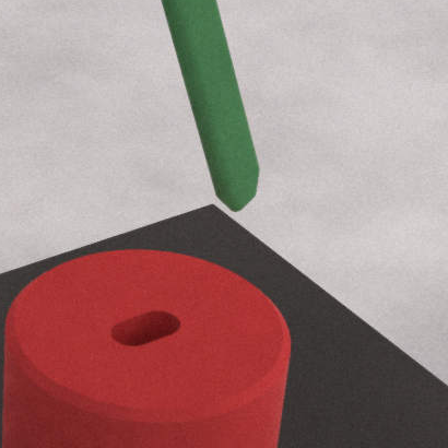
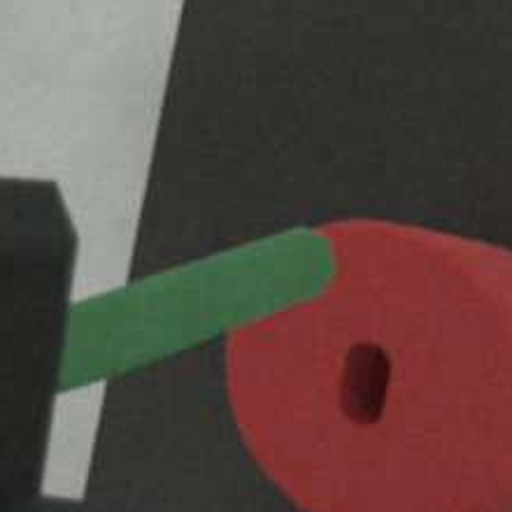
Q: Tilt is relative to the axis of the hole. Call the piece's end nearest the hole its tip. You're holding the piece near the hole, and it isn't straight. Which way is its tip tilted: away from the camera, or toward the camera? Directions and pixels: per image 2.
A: toward

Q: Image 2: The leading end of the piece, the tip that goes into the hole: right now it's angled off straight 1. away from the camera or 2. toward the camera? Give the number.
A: 2

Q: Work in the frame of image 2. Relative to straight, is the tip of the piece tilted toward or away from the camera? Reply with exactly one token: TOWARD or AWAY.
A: TOWARD

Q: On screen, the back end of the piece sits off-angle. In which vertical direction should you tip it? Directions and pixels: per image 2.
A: Up

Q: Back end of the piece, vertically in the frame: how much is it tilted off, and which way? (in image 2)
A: 16.6°, down

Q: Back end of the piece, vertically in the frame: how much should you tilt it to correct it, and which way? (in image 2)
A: 16.6°, up

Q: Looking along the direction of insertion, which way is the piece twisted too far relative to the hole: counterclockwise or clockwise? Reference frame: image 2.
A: counterclockwise

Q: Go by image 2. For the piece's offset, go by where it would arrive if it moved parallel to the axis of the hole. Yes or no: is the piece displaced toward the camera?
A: Yes

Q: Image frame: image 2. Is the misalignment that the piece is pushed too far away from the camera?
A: No

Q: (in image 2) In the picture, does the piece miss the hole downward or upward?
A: It misses upward in the picture.

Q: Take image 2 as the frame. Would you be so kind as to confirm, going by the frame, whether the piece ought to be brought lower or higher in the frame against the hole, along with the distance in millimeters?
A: Lower, 17.3 mm
